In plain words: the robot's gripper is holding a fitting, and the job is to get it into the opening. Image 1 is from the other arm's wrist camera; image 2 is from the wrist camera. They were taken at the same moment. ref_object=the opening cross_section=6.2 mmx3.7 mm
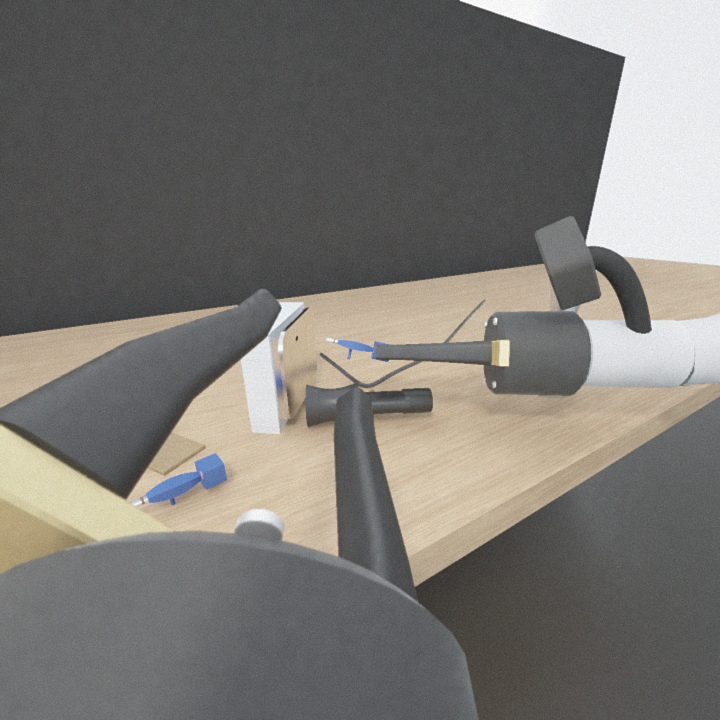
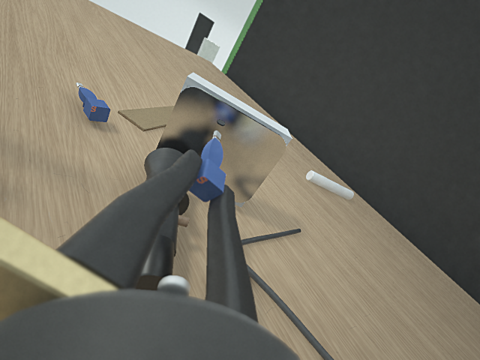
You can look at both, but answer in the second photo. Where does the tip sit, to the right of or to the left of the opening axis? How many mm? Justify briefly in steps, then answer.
Tip at [217, 133], opening at [221, 122]
Gap along the axis ≈ 24.1 mm
Pushed straight in, it lands at [220, 122]
Its miss has a component of 0.4 px to the left
Scale that way ≈ 1.36 px/mm
Offset = 0.4 / 1.36 = 0.3 mm
So: Left, 0.3 mm

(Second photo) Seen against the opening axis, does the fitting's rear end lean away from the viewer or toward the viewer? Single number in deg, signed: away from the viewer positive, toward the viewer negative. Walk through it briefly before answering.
Tip at [217, 133]
50 mm back along its center line: [204, 188]
If it were straight, that would be at [207, 169]
The difference has a component of 20.8 px away from the viewer
At about 1.73 px/mm, that's 20.8 / 1.73 = 12.0 mm
Its rear end leans asin(12.0 / 50) = 14° that way, so its tip points toward the viewer
So: 14
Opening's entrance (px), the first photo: [296, 338]
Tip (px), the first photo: [326, 339]
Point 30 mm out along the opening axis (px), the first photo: [334, 339]
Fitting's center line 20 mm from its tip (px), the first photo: [351, 344]
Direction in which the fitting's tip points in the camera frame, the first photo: [-0.98, -0.22, -0.04]
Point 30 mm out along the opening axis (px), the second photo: [217, 137]
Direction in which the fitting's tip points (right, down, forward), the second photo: [0.06, -0.70, 0.71]
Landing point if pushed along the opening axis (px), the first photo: [296, 338]
